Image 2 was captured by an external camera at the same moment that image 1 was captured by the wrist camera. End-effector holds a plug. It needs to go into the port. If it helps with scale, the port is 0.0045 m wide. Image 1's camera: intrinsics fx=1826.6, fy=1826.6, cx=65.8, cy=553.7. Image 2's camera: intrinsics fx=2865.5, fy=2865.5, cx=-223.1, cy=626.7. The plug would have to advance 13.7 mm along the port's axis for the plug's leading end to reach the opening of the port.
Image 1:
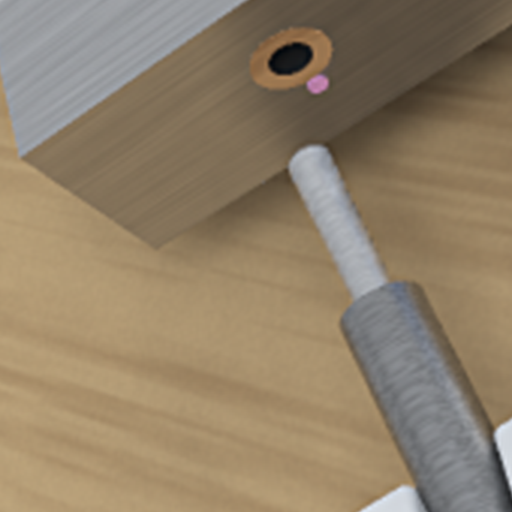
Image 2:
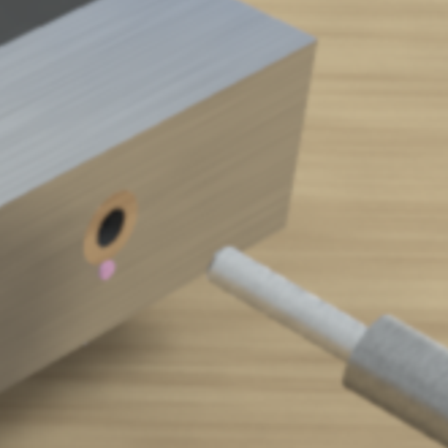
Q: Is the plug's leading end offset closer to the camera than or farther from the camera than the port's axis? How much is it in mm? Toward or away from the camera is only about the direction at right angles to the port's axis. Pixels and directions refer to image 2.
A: Closer, 2.1 mm
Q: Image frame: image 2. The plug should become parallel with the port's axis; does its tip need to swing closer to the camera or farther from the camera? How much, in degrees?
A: Farther, 8°
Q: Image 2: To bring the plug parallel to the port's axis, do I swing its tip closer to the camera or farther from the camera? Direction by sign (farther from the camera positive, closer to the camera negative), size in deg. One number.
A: 8
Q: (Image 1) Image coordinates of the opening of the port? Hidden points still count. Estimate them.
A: (290, 58)
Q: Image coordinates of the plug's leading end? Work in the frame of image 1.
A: (306, 156)
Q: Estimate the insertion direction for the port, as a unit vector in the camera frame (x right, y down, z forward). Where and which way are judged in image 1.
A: [-0.18, -0.87, 0.46]
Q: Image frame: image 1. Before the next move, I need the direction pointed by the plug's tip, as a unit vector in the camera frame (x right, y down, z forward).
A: [-0.32, -0.85, 0.42]
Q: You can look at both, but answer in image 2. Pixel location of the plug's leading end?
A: (215, 262)
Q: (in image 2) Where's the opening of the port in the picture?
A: (110, 227)
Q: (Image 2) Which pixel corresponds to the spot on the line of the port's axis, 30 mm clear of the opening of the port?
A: (344, 357)
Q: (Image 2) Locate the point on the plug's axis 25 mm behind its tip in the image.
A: (428, 387)
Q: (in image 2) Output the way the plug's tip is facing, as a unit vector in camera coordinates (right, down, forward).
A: [-0.74, -0.53, 0.41]
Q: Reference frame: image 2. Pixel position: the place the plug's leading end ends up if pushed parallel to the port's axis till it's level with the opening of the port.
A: (111, 204)
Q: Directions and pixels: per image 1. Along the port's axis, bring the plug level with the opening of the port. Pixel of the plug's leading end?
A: (271, 46)
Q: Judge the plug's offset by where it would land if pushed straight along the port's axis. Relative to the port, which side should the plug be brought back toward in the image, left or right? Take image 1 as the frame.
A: Right
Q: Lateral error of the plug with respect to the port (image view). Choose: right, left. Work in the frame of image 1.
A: Left
